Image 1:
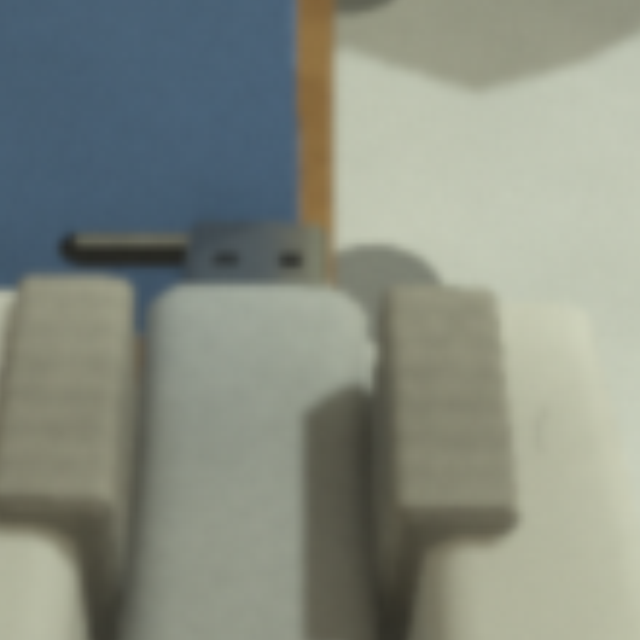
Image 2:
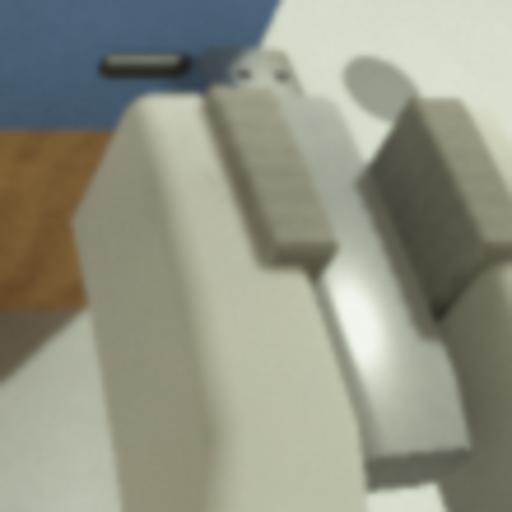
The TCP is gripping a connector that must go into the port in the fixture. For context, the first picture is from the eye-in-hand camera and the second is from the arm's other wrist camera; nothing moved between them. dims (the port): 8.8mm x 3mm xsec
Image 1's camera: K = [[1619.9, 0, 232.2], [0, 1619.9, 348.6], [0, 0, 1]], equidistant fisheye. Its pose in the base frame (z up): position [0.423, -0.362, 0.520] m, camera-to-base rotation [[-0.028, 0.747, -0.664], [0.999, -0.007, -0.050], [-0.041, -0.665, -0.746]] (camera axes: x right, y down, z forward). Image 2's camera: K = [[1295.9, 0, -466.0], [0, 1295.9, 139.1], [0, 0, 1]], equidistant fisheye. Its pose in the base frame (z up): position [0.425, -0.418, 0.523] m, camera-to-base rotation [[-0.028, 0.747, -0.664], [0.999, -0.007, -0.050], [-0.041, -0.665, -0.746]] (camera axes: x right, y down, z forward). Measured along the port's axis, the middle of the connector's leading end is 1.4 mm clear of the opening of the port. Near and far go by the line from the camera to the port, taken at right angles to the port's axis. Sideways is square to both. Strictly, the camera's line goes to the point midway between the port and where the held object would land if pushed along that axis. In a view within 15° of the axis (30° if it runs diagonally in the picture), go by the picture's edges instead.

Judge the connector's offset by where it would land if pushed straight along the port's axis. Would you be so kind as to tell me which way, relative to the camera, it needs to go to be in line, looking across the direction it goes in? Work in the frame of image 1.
Away from the camera

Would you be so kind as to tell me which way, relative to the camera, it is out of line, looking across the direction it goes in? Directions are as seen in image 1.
Toward the camera

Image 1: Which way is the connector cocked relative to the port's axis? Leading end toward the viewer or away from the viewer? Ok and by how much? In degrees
0.0°

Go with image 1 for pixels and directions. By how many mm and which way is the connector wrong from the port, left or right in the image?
7.6 mm right

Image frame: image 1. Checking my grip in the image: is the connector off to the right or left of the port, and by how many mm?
Right, 7.6 mm

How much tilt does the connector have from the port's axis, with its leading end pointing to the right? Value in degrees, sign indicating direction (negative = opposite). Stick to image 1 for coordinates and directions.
0.0
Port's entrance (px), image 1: [129, 249]
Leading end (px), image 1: [258, 234]
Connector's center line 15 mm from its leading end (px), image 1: [253, 435]
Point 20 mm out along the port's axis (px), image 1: [103, 519]
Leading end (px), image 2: [243, 57]
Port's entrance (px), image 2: [146, 65]
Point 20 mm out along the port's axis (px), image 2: [218, 263]
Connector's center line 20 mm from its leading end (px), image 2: [326, 253]
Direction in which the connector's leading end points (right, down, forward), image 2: [0.03, -0.75, 0.66]
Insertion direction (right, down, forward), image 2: [0.03, -0.75, 0.66]
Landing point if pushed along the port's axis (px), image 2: [238, 45]
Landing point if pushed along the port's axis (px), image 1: [258, 218]
